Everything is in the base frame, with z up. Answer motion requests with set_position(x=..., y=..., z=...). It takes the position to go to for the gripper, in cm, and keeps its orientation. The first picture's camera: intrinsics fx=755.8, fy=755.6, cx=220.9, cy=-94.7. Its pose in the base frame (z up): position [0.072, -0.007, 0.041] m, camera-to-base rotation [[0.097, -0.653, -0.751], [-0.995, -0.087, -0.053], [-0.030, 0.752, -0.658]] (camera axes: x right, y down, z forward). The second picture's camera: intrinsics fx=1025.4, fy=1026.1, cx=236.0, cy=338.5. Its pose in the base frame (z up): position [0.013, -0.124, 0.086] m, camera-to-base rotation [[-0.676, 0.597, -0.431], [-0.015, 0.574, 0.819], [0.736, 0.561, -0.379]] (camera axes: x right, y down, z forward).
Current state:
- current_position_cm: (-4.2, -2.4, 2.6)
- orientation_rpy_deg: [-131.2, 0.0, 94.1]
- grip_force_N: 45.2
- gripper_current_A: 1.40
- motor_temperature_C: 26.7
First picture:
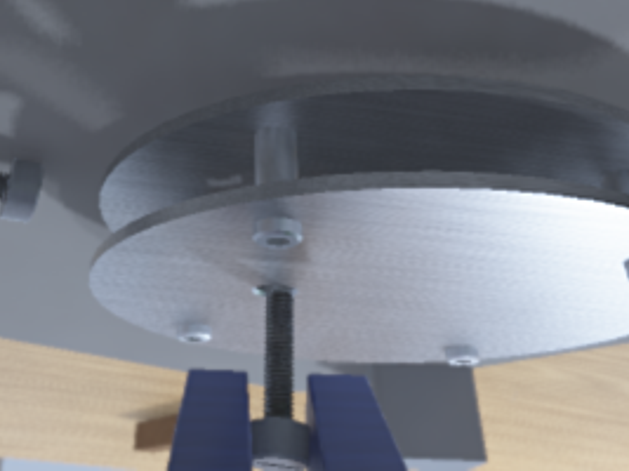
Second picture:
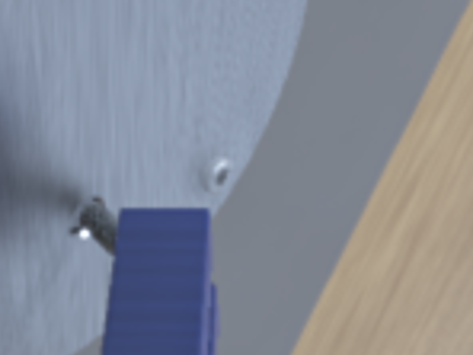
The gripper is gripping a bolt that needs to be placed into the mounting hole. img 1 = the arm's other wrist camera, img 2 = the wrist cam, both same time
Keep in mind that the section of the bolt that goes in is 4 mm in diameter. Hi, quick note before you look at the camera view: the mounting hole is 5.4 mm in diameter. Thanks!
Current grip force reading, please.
45.2 N
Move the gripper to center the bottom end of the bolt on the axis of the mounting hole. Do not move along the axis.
set_position(x=-4.2, y=-2.3, z=2.6)
